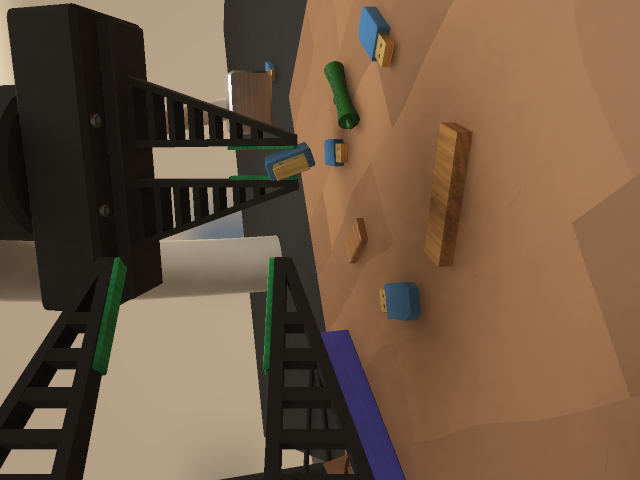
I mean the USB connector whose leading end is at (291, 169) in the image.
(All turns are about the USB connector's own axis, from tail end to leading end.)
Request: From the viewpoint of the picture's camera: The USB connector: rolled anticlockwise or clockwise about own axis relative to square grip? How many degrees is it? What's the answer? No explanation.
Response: anticlockwise, 19 deg
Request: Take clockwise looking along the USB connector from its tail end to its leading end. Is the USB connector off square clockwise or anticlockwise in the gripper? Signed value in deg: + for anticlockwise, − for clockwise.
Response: -19
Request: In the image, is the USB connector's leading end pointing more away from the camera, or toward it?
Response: toward
